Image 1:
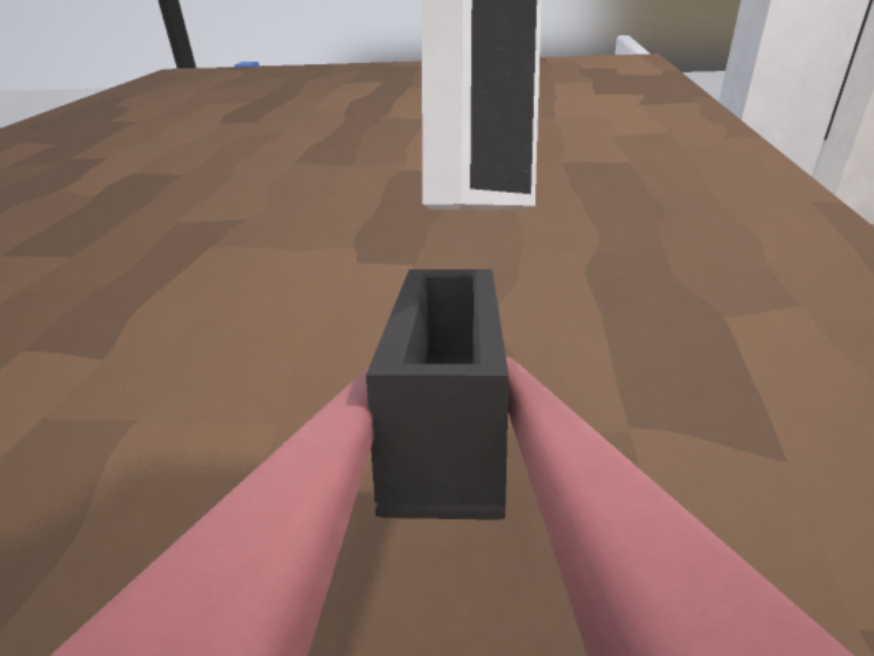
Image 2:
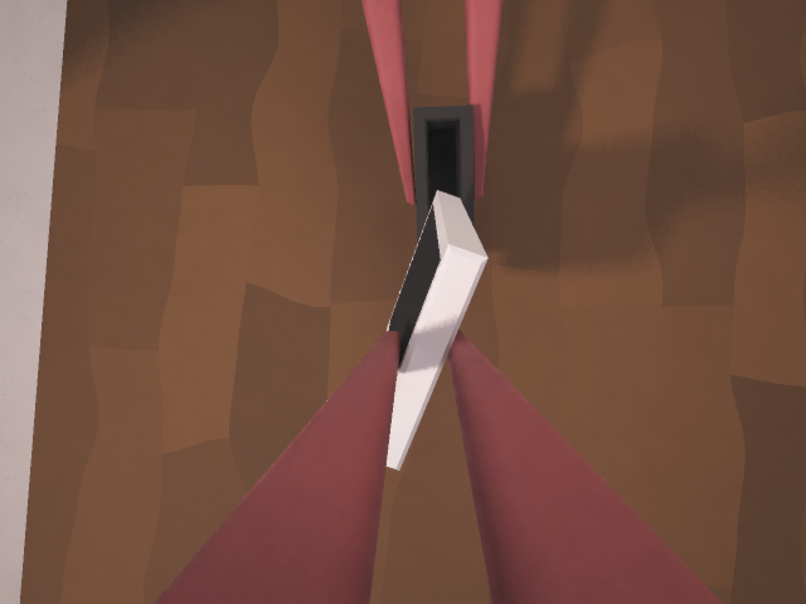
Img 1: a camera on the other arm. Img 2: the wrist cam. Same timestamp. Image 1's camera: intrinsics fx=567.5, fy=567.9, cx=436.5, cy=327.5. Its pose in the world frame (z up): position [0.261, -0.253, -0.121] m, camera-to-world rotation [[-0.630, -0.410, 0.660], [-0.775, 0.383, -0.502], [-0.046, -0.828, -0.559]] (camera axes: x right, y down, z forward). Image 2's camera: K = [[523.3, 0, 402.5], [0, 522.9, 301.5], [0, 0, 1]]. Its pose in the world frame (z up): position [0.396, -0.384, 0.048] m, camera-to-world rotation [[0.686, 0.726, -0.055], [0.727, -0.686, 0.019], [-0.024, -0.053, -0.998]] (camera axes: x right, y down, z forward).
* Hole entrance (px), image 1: (445, 308)
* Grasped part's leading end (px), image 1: (488, 209)
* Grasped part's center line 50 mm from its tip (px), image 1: (490, 26)
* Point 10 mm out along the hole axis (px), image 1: (444, 271)
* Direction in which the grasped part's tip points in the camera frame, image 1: [0.00, 0.98, 0.20]
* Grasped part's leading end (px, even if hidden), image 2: (422, 264)
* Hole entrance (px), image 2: (444, 198)
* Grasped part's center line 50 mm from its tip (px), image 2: (422, 301)
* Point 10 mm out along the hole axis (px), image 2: (445, 198)
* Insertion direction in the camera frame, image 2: [0.03, -0.19, 0.98]
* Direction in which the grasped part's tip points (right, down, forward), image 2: [0.03, -0.33, 0.94]
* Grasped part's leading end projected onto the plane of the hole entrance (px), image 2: (421, 258)
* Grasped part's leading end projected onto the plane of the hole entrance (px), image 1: (487, 279)
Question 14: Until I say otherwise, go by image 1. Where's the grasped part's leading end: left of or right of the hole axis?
Right
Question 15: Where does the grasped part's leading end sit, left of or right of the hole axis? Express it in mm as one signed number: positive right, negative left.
11.9
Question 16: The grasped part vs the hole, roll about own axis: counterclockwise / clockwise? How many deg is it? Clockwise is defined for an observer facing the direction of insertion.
Clockwise, 21.5 degrees
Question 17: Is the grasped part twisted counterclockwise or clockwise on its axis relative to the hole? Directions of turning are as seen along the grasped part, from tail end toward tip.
Clockwise
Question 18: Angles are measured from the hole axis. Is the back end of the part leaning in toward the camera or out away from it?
away
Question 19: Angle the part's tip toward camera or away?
away
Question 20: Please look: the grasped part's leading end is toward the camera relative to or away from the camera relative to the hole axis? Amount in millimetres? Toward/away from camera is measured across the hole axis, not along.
Away, 28.5 mm
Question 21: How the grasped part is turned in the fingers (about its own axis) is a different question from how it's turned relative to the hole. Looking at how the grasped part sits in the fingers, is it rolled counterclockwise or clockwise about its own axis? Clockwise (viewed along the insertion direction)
Clockwise
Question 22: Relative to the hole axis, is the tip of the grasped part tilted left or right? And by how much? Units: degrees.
Left, 0.6 degrees
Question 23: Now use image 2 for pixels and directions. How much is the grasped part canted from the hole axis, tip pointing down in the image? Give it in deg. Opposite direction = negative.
-8.2
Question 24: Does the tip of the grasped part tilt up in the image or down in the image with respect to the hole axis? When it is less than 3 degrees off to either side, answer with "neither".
Up
